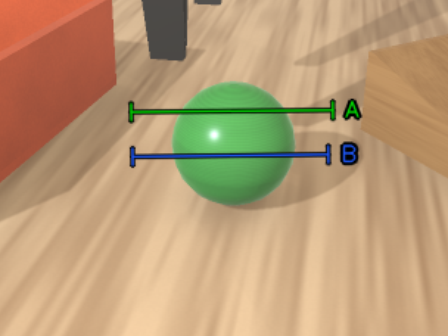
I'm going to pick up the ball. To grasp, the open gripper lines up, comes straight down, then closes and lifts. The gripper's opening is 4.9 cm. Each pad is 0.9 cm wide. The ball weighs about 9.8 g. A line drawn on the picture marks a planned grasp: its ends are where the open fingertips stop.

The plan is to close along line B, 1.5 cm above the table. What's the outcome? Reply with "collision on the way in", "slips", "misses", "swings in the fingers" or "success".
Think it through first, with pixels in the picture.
Open fingertips: (132, 156) and (328, 154)
Way in: clear.
The fingers overlap it by 1.7 cm from their tips.
Width at the pads: 3.0 cm
Once gripped, the pads press on it about 10° from head-on.
Weight: about 9.8 g
Center of mass: (233, 143), 0.5 cm horizontally from the middle of where it's gripped
The pads can hold that.
Answer: success
